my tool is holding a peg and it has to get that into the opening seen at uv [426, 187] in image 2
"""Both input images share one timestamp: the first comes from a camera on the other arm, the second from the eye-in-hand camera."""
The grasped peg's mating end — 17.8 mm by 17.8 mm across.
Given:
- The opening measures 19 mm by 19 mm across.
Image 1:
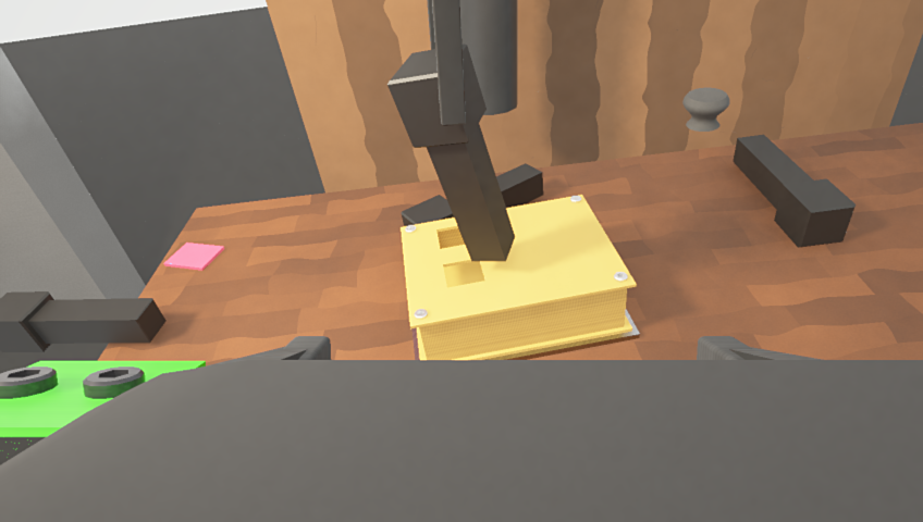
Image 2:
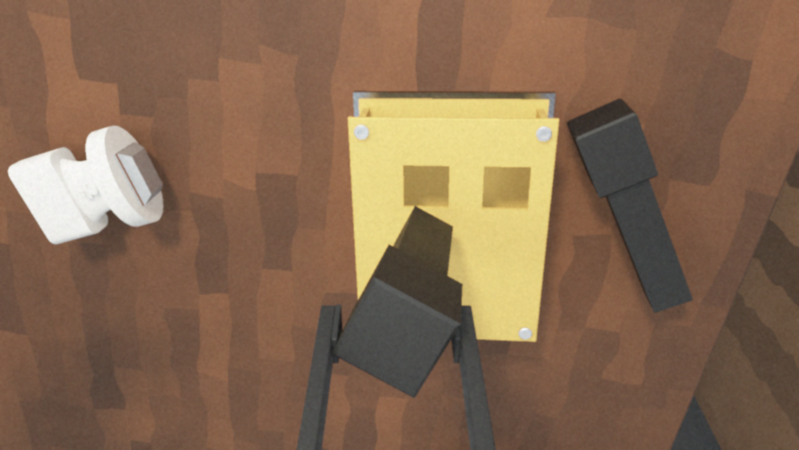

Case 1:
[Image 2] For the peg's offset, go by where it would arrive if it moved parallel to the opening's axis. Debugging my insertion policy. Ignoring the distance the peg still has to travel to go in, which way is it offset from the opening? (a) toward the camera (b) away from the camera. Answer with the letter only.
b
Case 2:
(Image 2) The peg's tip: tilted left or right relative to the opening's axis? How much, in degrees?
right, 3 degrees
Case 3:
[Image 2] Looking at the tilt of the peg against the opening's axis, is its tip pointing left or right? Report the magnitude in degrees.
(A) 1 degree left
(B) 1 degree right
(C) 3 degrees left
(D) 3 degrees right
D
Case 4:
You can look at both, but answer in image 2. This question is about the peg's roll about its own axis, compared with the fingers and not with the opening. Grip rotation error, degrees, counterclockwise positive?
-28°
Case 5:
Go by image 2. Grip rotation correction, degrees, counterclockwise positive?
+28°
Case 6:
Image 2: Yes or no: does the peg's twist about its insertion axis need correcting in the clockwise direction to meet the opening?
No
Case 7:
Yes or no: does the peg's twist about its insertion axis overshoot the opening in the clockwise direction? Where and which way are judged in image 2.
Yes
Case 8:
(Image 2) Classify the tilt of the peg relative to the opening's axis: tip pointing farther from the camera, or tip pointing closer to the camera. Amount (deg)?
farther, 10 degrees
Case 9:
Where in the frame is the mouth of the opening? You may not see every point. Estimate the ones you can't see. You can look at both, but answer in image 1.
(463, 272)
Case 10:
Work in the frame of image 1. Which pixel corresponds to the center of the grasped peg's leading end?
(493, 249)
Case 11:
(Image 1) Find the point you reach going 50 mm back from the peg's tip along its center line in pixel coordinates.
(463, 165)
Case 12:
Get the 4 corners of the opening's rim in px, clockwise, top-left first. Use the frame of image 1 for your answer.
(442, 264), (479, 257), (485, 280), (447, 287)
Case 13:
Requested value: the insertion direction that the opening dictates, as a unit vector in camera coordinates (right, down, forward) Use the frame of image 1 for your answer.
[0.12, 0.78, 0.61]
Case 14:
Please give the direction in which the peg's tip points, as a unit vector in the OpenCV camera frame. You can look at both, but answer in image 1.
[0.30, 0.72, 0.63]
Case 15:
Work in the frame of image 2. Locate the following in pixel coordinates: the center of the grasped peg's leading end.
(423, 233)
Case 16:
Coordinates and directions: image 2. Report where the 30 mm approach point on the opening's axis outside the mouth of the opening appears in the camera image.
(422, 218)
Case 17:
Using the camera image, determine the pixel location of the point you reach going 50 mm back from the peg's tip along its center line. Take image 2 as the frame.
(412, 276)
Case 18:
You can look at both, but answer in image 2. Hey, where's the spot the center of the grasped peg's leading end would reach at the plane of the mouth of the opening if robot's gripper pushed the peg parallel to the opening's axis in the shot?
(425, 222)
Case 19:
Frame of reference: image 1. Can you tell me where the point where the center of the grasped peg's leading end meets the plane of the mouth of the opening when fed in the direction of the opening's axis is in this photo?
(495, 266)
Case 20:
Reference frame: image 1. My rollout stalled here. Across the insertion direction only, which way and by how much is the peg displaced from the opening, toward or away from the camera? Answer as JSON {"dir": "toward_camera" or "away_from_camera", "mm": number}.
{"dir": "away_from_camera", "mm": 0.9}
